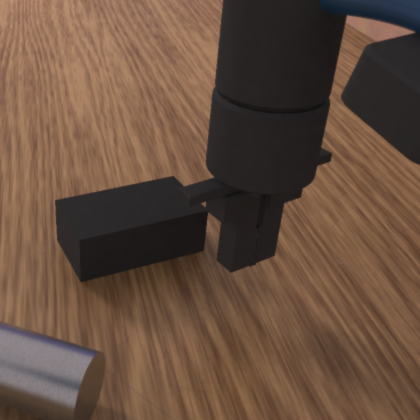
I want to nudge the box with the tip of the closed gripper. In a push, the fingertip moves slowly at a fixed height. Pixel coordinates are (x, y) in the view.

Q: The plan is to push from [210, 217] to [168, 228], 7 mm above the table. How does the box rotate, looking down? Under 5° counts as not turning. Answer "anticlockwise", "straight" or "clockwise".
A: straight
